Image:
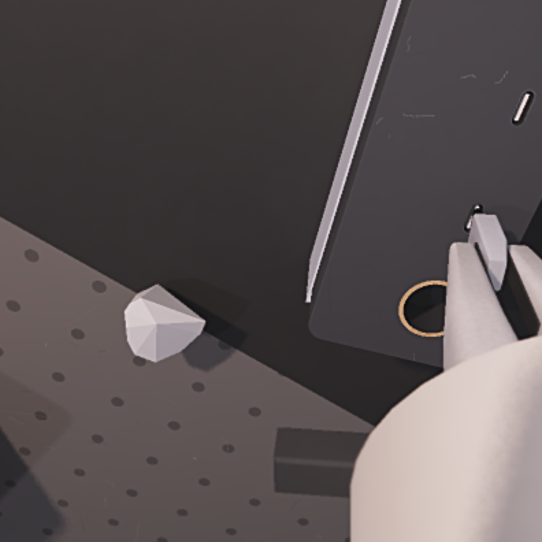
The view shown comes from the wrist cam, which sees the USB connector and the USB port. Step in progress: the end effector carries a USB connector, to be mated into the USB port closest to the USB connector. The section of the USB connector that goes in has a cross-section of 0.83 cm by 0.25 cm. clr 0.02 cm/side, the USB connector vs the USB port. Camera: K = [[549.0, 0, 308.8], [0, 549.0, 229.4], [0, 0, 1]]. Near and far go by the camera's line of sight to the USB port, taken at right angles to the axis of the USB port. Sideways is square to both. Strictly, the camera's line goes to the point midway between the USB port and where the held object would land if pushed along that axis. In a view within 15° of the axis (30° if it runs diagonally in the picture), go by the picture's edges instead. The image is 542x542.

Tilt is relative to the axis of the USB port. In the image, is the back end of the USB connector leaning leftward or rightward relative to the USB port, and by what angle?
Leftward, 3.3°
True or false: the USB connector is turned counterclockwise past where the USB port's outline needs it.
True
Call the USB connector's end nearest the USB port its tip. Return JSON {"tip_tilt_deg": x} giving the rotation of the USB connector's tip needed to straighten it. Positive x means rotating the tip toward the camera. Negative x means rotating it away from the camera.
{"tip_tilt_deg": -2.2}
